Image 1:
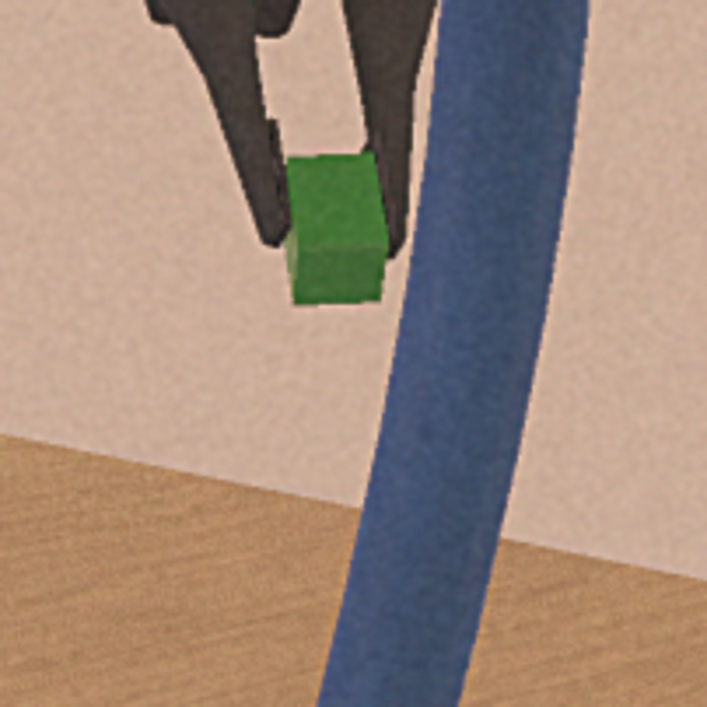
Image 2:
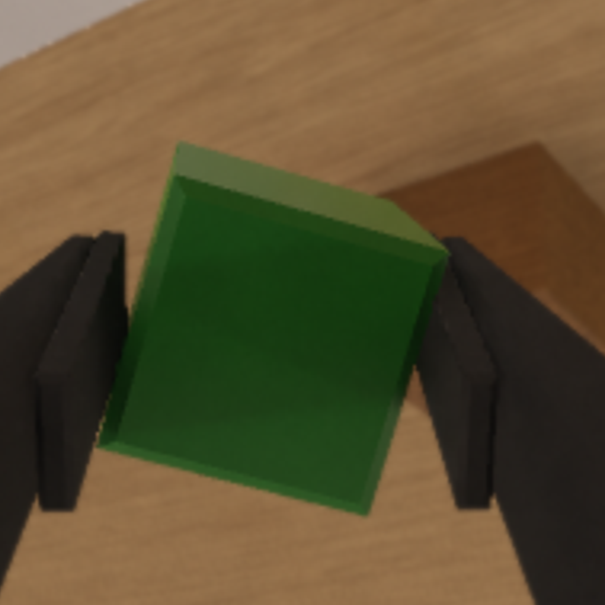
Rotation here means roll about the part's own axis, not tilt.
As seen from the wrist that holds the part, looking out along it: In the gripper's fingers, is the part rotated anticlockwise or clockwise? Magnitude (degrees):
clockwise, 16 degrees
